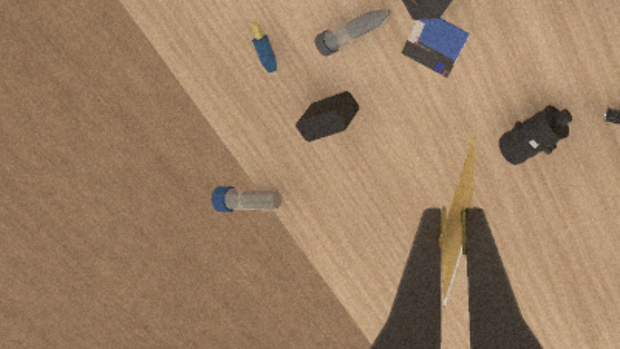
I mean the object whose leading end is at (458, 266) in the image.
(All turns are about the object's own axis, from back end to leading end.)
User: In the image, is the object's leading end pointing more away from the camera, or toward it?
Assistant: away
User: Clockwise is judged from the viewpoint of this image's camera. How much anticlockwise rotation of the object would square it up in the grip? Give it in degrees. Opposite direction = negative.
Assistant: 18
